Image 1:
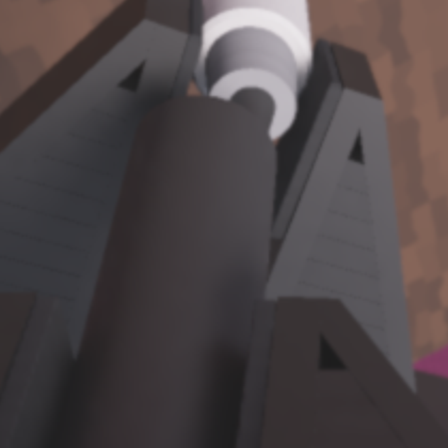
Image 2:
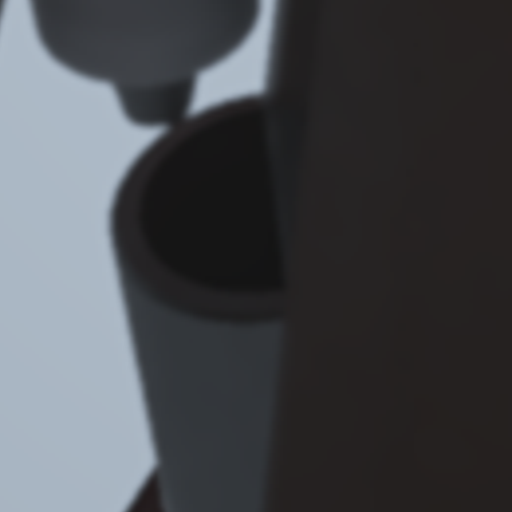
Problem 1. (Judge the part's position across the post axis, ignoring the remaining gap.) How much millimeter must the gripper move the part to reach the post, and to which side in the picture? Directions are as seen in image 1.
4.8 mm to the right
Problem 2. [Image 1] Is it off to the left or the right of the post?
left
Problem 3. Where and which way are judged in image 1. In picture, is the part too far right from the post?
No
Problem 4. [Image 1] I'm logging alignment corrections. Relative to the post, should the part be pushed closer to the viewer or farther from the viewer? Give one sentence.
It should be pushed farther from the viewer.
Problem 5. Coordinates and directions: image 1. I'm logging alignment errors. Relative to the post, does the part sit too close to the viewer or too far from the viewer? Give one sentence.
It sits too close to the viewer.
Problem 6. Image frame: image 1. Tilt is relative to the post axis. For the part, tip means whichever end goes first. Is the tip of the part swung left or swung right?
It's swung right.
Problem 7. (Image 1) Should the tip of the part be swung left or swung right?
It should be swung left.
